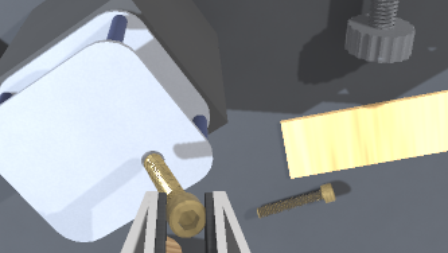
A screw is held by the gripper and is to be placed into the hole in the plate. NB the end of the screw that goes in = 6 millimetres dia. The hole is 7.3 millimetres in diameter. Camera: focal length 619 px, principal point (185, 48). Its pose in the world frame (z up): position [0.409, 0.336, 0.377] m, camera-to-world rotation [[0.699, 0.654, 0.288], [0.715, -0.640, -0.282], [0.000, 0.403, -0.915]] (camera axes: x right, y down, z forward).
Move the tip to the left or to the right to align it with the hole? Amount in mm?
Left, 0.1 mm
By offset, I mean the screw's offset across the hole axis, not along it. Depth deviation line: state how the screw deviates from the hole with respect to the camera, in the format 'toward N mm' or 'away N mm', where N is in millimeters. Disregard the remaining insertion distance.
toward 3.7 mm
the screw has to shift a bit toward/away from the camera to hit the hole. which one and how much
away, 3.7 mm
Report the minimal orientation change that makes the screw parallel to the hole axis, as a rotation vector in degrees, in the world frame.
[21, 0, 0]
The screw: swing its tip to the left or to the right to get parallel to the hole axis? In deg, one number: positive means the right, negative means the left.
13
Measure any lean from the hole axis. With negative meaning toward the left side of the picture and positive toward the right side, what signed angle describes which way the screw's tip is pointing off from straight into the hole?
-13°
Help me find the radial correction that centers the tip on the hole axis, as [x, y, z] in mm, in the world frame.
[2.3, -2.9, 0.0]
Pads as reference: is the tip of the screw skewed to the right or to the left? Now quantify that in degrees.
Left, 15°
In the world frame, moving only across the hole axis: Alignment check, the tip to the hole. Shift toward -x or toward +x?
+x
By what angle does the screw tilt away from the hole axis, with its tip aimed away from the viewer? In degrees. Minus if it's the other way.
16
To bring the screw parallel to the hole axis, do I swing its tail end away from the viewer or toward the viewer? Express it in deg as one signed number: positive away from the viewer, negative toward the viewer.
16
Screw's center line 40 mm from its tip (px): (188, 218)
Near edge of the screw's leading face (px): (153, 153)
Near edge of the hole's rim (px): (153, 150)
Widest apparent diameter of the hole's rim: 24 px
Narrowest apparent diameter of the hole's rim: 20 px
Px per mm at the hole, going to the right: 3.2
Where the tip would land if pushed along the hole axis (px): (154, 150)
